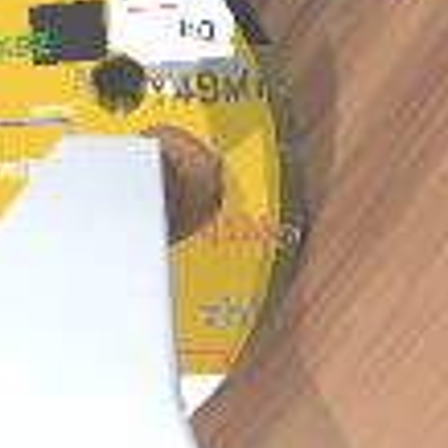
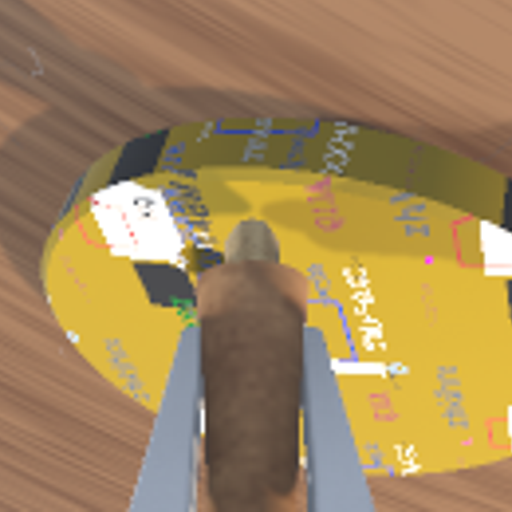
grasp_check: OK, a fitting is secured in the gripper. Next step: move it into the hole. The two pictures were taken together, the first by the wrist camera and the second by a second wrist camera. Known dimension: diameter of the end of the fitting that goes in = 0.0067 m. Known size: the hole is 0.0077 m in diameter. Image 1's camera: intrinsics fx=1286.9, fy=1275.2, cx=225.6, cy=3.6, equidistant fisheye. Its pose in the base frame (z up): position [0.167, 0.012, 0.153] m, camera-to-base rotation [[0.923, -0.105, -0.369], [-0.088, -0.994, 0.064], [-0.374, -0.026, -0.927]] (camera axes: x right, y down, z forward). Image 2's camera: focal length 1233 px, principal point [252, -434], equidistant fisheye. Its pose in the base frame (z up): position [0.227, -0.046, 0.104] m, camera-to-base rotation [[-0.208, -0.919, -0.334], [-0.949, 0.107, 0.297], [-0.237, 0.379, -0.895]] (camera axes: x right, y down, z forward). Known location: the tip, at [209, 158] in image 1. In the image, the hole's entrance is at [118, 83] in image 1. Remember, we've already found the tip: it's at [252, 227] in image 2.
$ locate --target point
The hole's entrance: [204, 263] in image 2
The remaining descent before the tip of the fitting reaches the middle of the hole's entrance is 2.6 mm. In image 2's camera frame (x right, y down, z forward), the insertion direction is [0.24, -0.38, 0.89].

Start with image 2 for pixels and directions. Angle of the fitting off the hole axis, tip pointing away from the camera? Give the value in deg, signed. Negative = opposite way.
-3.5
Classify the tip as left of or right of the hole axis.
Right
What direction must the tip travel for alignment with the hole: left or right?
Left
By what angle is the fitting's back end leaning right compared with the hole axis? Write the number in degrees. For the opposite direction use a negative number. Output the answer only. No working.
+14.6
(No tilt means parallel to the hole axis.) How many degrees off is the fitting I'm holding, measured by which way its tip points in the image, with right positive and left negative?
-14.6°
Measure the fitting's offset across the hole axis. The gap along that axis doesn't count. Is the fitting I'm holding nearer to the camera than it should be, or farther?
It's nearer than it should be.
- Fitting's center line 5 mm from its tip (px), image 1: [187, 171]
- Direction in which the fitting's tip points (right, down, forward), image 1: [0.48, -0.20, 0.85]
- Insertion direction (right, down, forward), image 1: [0.37, 0.03, 0.93]
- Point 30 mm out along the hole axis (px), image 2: [138, 449]
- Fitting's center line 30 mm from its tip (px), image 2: [252, 447]
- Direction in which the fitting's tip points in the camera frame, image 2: [0.00, -0.48, 0.87]
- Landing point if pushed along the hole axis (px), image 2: [257, 211]
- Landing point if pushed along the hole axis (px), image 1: [217, 157]
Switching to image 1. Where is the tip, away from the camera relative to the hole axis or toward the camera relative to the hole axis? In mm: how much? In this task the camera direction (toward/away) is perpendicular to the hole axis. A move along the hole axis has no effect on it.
Toward, 12 mm
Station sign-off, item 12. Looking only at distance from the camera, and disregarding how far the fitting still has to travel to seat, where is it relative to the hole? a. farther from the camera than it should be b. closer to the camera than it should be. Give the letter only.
b
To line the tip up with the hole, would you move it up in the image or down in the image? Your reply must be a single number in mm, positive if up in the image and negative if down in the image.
+11
